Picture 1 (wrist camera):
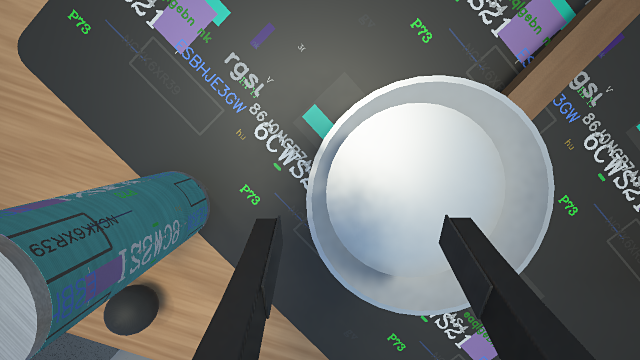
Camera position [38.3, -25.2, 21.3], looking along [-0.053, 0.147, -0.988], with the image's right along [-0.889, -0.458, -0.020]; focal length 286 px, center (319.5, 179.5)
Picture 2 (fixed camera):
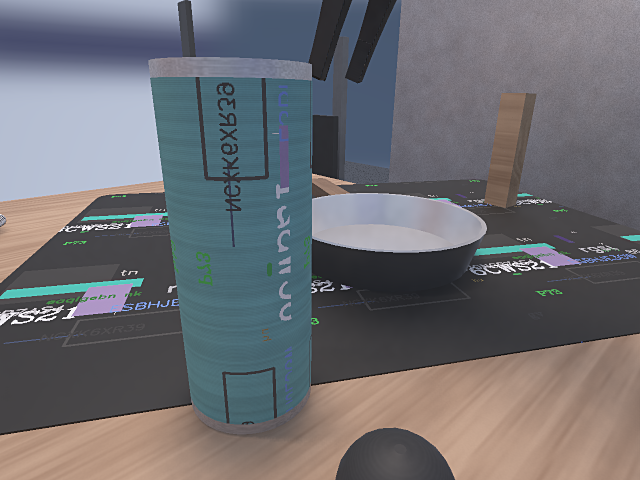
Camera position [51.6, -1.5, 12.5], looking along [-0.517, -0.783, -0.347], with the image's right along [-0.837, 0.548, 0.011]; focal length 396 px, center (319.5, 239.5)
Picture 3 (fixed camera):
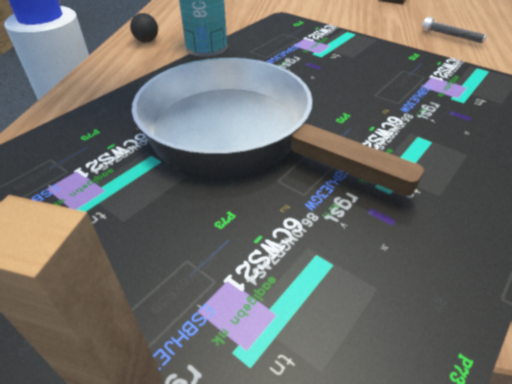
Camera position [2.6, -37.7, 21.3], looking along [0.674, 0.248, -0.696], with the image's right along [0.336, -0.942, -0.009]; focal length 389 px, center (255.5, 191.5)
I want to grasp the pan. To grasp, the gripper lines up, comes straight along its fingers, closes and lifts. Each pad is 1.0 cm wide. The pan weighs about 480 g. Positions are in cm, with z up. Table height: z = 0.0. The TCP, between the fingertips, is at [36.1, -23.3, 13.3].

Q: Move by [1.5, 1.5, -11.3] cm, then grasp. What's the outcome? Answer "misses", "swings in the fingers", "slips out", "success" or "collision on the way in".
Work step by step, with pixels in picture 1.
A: Open fingertips: [277, 184] and [344, 184]
Their height above the table: 2.1 cm
Way in: clear.
The fingers overlap it by 1.3 cm from their tips.
Width at the pads: 0.7 cm
Once gripped, the pads press on it about 10° from head-on.
Weight: about 480 g
Center of mass: [425, 188]
That's more twist than the pads can resist.
Answer: swings in the fingers

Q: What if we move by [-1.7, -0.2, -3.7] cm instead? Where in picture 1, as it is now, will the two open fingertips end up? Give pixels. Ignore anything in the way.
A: [334, 214] and [444, 213]

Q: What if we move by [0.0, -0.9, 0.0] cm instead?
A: [295, 203] and [458, 202]

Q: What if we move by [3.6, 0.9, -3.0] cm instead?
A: [201, 184] and [318, 183]

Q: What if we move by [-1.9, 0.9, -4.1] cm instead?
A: [326, 236] and [432, 236]
